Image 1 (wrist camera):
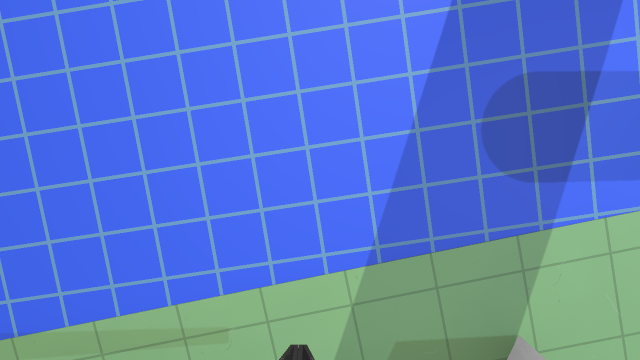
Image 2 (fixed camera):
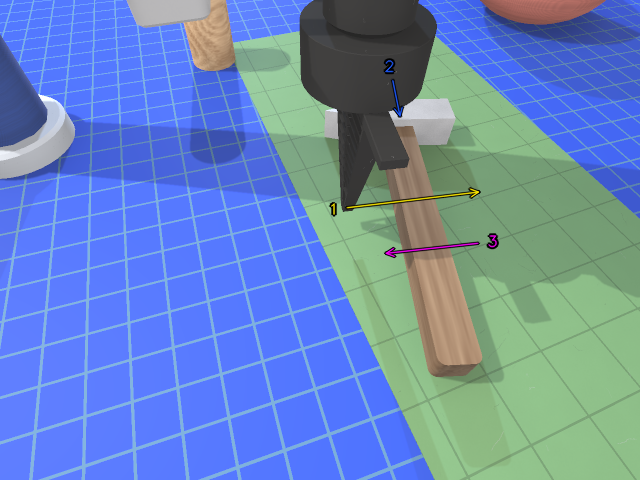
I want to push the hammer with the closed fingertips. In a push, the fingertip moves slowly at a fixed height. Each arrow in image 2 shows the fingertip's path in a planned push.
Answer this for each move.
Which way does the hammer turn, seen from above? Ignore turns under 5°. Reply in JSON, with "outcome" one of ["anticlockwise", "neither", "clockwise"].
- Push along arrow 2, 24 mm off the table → {"outcome": "neither"}
